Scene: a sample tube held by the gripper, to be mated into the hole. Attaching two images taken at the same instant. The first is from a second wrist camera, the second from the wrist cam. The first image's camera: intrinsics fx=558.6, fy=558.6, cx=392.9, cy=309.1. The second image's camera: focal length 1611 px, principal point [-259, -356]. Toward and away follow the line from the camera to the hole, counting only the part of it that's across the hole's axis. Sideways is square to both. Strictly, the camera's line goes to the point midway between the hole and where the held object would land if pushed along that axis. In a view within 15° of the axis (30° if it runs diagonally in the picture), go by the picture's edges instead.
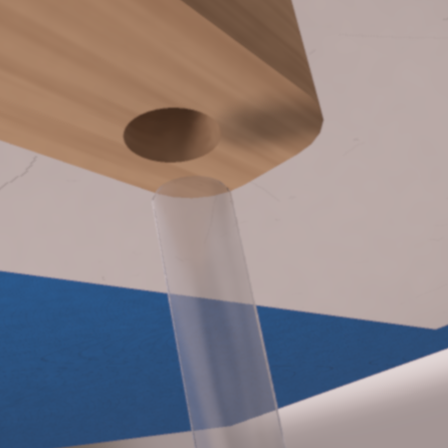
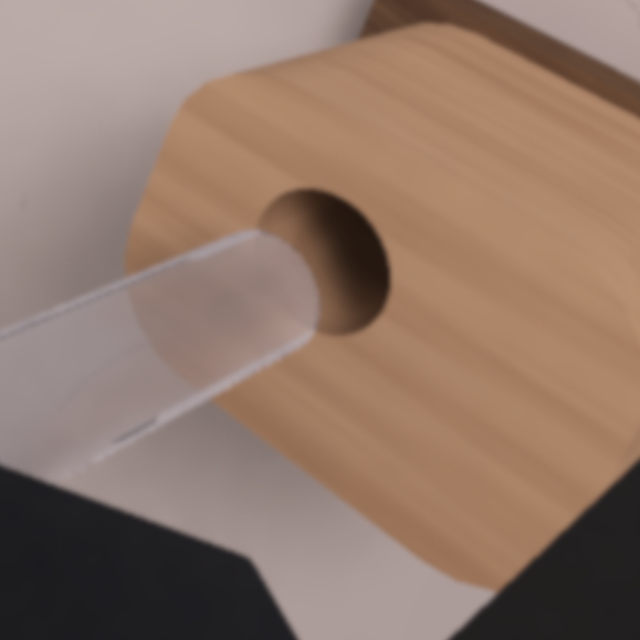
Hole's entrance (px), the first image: [173, 137]
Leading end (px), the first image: [191, 194]
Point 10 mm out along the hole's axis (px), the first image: [185, 195]
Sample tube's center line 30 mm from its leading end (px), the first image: [230, 390]
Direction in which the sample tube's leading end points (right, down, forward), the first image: [-0.26, -0.94, 0.24]
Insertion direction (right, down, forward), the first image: [-0.26, -0.94, 0.24]
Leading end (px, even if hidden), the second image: [267, 289]
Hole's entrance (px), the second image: [320, 261]
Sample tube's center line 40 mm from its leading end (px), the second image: [32, 403]
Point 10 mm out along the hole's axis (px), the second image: [275, 283]
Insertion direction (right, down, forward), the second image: [0.69, 0.06, 0.72]
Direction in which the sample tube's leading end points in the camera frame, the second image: [0.69, 0.06, 0.72]
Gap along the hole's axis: 10.2 mm
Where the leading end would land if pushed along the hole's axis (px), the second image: [313, 266]
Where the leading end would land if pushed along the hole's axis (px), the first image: [180, 135]
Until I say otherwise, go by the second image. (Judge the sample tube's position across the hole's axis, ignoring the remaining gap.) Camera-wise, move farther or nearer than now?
Nearer
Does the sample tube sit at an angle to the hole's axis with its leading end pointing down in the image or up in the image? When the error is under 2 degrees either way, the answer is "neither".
neither
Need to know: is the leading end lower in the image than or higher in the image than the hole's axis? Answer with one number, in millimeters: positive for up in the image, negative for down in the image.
-0.2
